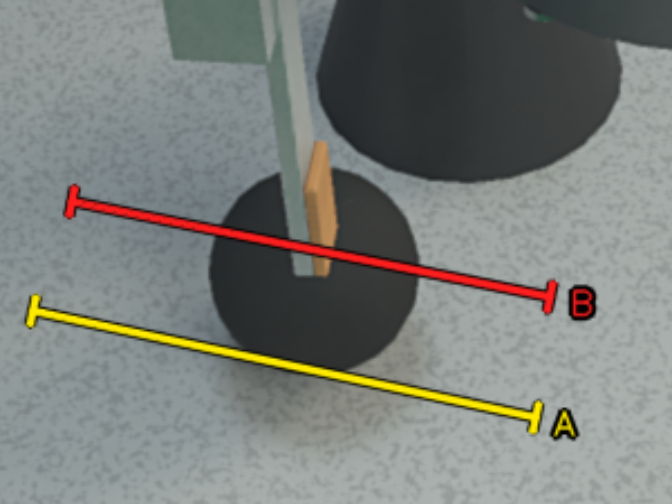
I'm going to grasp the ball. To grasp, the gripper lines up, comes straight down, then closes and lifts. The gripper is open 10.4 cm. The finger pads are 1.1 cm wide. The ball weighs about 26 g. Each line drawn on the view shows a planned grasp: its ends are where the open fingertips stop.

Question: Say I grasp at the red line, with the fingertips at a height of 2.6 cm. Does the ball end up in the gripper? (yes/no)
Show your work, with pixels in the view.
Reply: Open fingertips: [71, 201] and [550, 296]
Way in: clear.
The fingers overlap it by 1.8 cm from their tips.
Width at the pads: 4.1 cm
Once gripped, the pads press on it about 10° from head-on.
Weight: about 26 g
Center of mass: [314, 270], 0.2 cm horizontally from the middle of where it's gripped
The pads can hold that.
Answer: yes
